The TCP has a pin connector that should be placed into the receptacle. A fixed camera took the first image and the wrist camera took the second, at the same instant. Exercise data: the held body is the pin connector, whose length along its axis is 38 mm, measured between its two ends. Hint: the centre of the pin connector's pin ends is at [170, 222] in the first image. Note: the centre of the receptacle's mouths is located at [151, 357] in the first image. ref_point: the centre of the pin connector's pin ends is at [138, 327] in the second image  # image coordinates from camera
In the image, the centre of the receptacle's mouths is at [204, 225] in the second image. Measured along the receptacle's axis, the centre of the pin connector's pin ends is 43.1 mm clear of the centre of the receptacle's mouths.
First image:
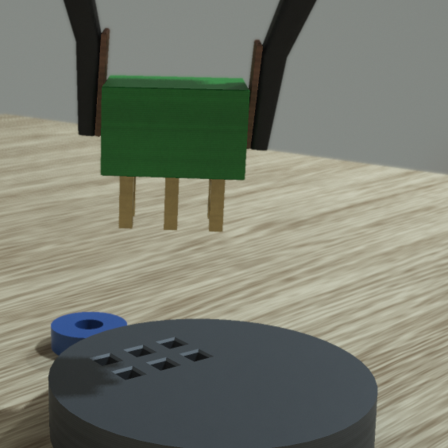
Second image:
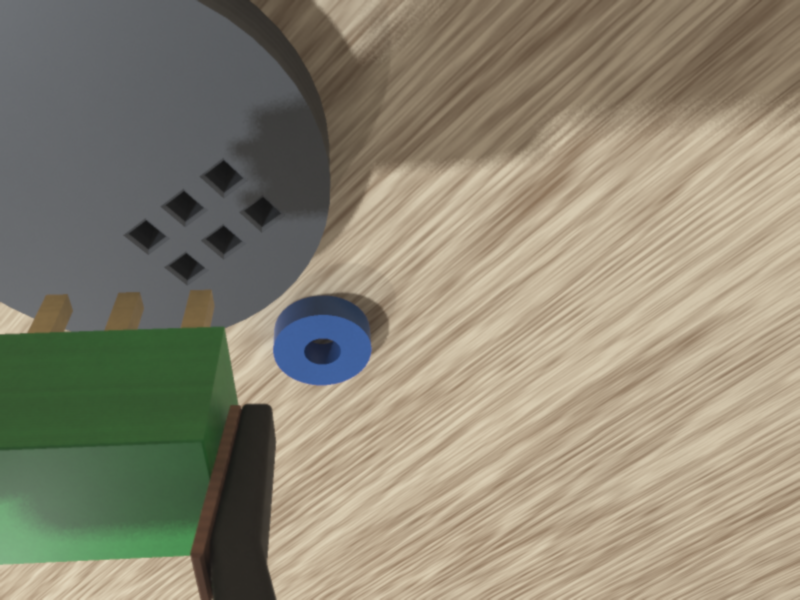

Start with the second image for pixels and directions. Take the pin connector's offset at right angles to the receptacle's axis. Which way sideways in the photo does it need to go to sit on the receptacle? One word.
right

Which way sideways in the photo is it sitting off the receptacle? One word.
left

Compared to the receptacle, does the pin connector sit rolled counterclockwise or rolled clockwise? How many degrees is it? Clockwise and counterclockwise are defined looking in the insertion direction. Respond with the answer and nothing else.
Clockwise, 37.0 degrees

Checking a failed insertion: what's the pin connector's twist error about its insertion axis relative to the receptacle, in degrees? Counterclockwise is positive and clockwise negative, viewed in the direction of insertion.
-37.0°

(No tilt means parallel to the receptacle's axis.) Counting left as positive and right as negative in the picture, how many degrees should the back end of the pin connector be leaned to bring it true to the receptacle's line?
-2.3°

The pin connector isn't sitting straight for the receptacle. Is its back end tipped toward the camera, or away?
Toward

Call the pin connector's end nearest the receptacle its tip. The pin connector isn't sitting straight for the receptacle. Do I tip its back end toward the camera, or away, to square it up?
Away

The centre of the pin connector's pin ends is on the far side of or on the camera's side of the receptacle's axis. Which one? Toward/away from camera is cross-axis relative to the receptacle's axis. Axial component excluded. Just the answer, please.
Camera's side

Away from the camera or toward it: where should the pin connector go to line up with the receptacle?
Away from it
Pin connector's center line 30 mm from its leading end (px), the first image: [174, 113]
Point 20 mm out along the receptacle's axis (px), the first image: [151, 292]
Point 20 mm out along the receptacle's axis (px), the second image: [194, 281]
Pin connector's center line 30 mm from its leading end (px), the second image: [95, 460]
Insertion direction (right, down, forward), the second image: [-0.08, -0.65, 0.76]
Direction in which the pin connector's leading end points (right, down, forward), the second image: [-0.06, -0.62, 0.79]
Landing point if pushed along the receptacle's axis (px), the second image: [172, 193]
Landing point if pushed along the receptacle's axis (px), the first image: [169, 369]
